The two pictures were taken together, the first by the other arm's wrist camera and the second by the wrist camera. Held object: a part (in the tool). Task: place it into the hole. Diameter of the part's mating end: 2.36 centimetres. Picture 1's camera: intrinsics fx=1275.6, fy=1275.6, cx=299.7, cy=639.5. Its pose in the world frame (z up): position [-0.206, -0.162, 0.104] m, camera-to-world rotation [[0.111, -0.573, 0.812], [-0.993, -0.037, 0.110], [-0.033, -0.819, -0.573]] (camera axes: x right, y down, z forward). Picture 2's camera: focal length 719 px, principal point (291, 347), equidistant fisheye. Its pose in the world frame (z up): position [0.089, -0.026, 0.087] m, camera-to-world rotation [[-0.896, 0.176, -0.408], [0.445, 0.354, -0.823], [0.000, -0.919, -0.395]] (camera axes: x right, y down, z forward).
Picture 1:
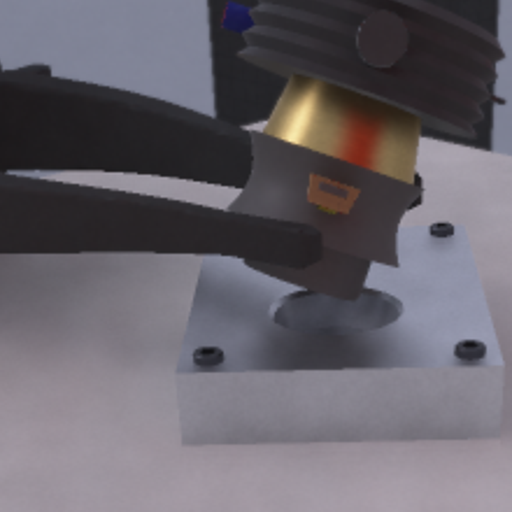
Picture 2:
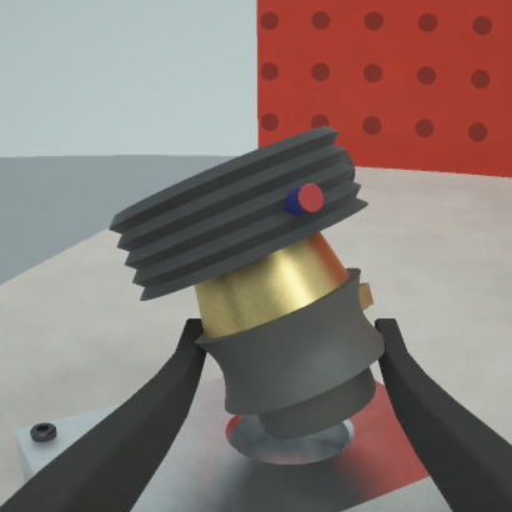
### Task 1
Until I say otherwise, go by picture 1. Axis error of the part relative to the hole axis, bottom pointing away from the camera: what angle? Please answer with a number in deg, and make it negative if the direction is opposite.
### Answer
-15
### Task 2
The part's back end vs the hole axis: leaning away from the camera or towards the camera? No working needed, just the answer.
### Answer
Away
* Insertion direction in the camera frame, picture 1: [0.03, 0.82, 0.57]
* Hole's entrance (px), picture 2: (289, 430)
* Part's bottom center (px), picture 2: (321, 410)
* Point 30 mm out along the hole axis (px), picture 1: (333, 148)
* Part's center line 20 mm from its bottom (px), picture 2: (281, 316)
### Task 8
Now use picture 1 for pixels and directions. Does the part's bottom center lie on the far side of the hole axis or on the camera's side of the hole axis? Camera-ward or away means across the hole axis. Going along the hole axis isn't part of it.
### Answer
Camera's side
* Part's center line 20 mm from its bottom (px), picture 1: (333, 174)
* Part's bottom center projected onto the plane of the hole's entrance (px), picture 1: (301, 316)
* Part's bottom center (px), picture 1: (300, 281)
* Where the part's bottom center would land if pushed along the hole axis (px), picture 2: (321, 440)
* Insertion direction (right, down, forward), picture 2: [0.00, 0.92, 0.40]
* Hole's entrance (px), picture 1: (336, 309)
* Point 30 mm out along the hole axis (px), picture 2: (289, 289)
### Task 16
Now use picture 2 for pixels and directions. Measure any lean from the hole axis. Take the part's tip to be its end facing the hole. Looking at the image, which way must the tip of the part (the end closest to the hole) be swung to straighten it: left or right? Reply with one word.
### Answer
left
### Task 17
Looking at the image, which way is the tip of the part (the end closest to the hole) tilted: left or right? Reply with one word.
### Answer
right
